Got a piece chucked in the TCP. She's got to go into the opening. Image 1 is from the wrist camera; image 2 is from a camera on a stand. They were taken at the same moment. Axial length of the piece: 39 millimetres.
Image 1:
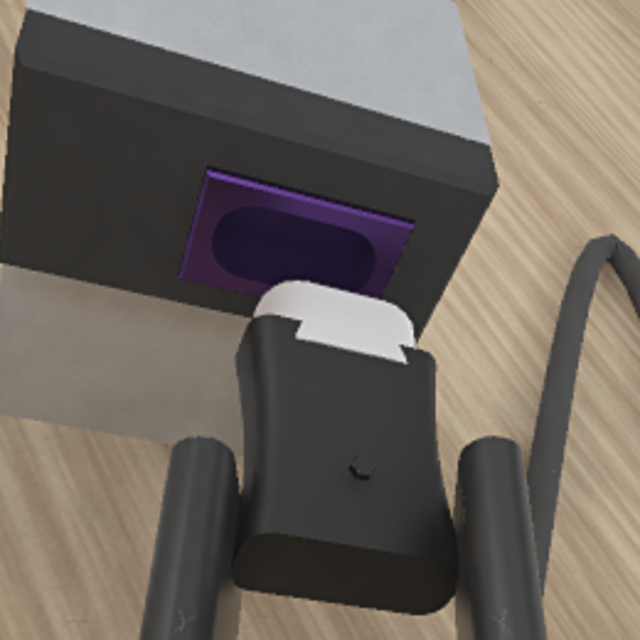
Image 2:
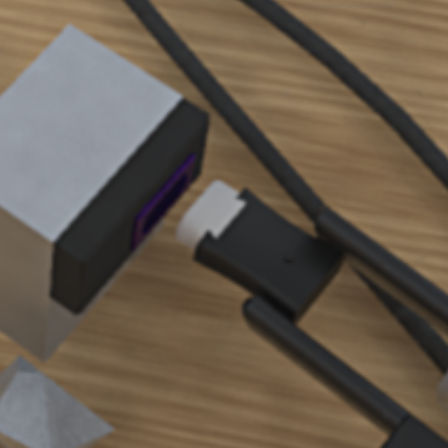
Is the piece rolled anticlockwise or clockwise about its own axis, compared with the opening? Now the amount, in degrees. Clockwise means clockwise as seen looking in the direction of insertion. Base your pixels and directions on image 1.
1 degree clockwise

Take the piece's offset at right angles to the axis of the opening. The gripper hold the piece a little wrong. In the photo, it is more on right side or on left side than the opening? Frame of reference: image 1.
Right side

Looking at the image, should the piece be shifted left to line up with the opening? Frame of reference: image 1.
Yes

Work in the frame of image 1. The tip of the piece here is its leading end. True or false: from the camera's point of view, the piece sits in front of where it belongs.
False

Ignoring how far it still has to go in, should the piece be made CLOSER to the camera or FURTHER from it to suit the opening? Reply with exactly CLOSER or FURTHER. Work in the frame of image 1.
CLOSER

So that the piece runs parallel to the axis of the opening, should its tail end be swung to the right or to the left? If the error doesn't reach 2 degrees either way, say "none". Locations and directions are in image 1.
none

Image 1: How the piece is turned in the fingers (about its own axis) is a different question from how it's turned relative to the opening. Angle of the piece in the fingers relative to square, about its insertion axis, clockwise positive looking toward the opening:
+21°

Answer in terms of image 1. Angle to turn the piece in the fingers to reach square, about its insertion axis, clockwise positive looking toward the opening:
-21°

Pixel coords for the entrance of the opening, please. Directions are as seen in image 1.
(295, 254)

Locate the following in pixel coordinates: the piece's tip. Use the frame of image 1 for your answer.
(334, 322)

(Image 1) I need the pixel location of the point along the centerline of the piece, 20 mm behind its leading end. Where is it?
(341, 440)

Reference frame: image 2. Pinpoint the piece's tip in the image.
(196, 208)

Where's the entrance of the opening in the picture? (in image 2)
(165, 203)

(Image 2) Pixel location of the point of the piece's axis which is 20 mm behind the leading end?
(259, 250)

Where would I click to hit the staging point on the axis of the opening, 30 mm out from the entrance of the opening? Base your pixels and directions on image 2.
(259, 266)

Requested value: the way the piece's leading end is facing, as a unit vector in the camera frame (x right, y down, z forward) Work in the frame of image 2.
[-0.76, -0.50, 0.41]

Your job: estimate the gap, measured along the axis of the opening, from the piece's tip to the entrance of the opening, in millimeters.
6

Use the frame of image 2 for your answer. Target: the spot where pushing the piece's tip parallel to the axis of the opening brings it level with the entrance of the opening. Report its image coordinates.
(177, 196)

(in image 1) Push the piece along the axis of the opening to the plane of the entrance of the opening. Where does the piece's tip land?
(332, 289)

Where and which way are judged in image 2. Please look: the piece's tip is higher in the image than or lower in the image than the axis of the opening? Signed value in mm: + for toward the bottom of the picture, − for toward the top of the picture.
-4
